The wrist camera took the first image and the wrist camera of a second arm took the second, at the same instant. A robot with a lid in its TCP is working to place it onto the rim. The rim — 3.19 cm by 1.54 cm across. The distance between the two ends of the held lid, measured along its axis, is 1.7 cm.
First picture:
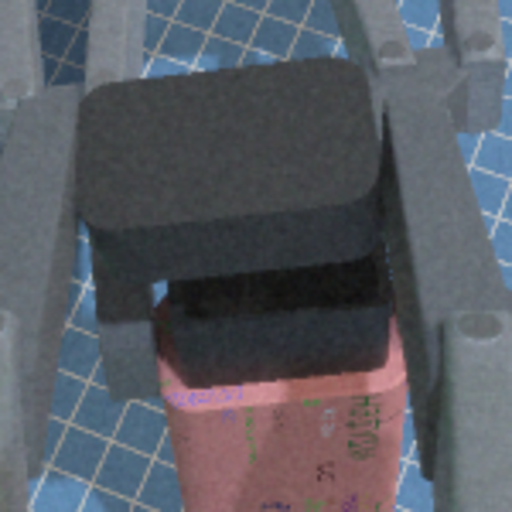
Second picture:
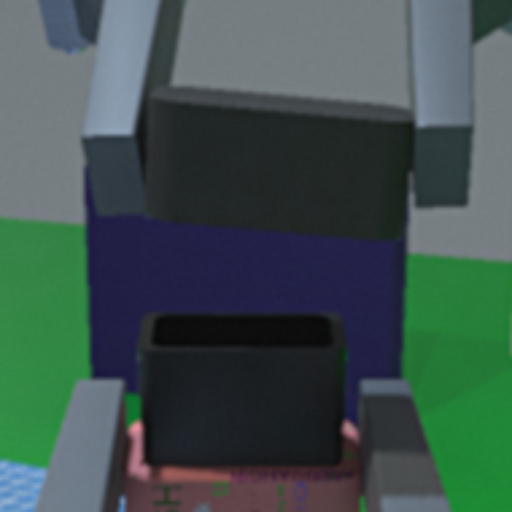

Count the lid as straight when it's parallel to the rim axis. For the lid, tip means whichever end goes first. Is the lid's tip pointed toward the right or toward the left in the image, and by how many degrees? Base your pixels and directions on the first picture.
Toward the right, 5°
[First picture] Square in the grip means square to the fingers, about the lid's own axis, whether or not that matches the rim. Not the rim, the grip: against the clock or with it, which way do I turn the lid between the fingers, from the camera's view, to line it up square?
with
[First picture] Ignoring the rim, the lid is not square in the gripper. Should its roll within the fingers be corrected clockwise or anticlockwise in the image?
Clockwise
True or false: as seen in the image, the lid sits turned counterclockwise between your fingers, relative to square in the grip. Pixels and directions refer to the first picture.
True
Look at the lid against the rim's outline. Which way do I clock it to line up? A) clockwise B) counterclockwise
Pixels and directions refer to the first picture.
B
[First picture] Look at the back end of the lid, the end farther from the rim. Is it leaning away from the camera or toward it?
Toward it
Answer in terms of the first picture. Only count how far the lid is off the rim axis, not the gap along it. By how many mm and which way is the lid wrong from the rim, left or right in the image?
4.6 mm left
